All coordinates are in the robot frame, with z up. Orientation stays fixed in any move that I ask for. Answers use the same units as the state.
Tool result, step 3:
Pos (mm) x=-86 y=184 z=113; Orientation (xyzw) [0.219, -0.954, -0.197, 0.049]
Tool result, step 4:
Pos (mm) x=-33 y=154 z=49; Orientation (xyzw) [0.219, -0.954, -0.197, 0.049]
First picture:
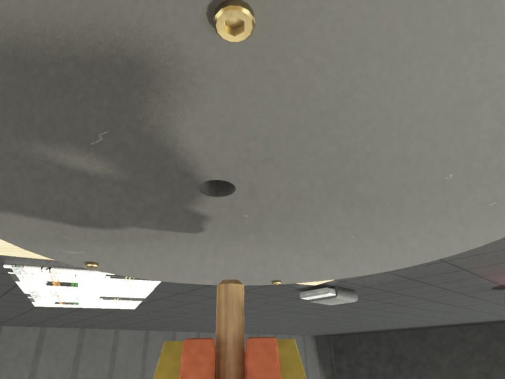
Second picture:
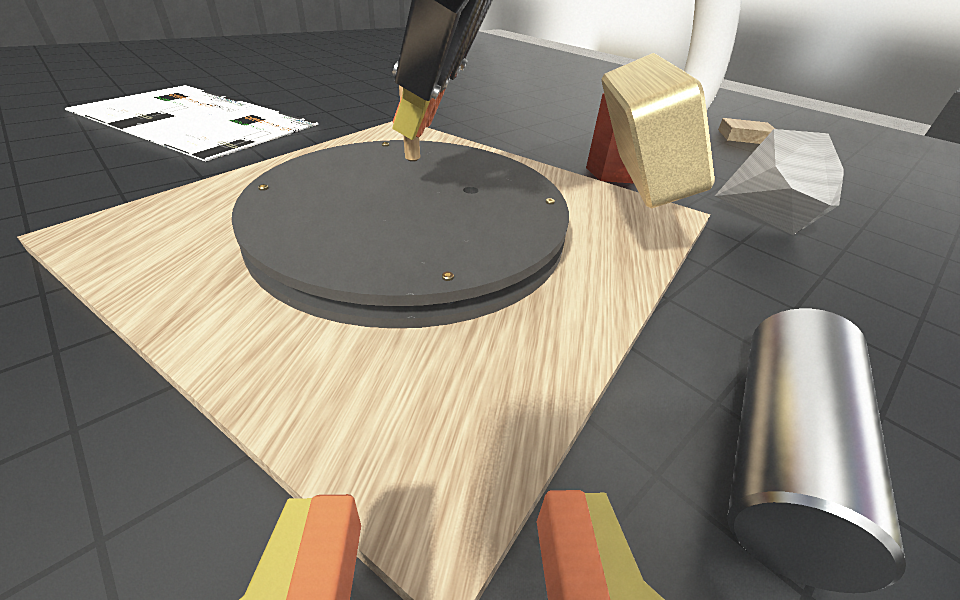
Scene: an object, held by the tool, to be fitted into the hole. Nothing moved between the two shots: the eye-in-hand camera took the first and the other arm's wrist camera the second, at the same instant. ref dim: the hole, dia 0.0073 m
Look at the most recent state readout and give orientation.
[0.219, -0.954, -0.197, 0.049]

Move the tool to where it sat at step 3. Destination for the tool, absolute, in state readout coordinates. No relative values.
x=-86 y=184 z=113

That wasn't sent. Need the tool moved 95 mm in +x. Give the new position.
x=62 y=154 z=49

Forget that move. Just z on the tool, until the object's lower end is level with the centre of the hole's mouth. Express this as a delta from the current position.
x=0 y=0 z=-12
